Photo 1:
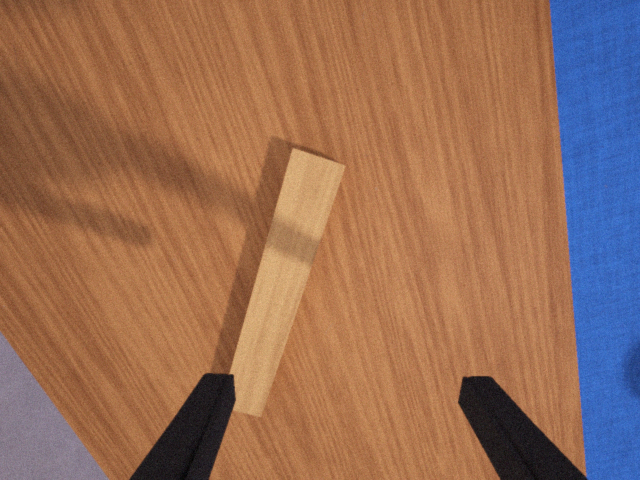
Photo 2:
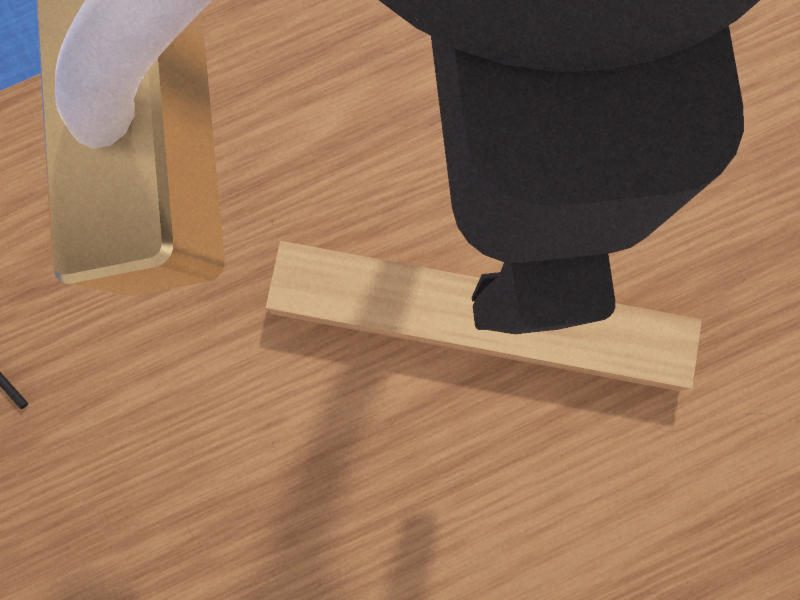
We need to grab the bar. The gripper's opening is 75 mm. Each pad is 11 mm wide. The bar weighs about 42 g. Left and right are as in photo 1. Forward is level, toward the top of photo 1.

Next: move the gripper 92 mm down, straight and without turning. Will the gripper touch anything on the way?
Yes.

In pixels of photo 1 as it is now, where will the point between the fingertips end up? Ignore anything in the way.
(334, 276)
